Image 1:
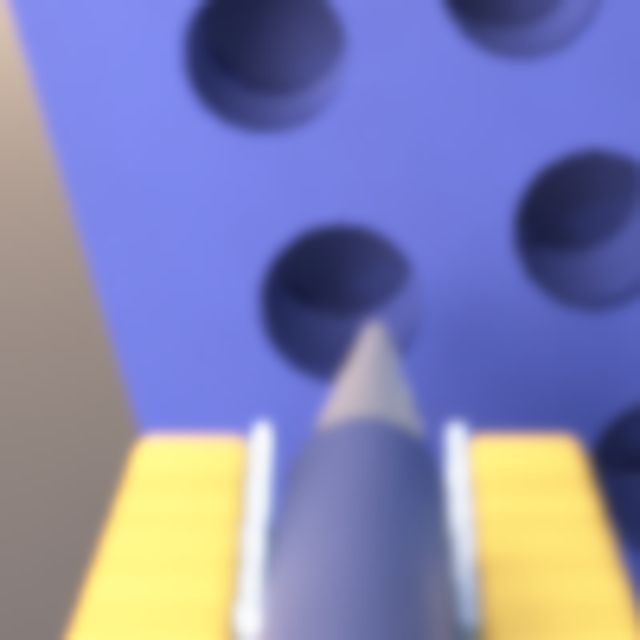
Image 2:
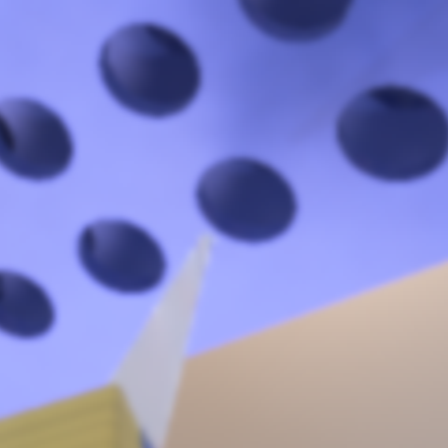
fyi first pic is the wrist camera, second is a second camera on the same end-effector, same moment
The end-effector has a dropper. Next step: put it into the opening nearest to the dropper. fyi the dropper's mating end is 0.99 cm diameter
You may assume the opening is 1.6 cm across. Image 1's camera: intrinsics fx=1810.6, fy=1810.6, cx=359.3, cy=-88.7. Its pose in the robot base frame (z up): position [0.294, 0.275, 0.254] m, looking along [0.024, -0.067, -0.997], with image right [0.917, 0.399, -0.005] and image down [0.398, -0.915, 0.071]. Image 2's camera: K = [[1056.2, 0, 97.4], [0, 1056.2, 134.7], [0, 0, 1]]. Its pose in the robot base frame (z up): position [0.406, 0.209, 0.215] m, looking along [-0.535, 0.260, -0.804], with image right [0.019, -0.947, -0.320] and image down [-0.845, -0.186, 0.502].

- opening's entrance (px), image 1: [340, 303]
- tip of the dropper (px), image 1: [377, 333]
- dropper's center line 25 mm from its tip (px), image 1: [370, 423]
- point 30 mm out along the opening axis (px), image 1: [334, 412]
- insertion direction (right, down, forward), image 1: [0.00, -0.07, 1.00]
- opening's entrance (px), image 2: [245, 201]
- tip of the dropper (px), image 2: [207, 238]
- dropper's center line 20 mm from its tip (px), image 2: [166, 332]
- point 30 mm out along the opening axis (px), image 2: [197, 328]
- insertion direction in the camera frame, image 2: [0.32, -0.50, 0.80]
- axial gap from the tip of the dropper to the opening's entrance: 14.2 mm
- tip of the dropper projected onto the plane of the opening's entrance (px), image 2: [229, 184]
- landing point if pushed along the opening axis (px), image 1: [376, 288]
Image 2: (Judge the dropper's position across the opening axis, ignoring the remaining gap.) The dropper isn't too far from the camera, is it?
No, it isn't.
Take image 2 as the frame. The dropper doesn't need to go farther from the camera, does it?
Yes, it does.
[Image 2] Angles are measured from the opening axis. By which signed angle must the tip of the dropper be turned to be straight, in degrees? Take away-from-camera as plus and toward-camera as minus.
+2°
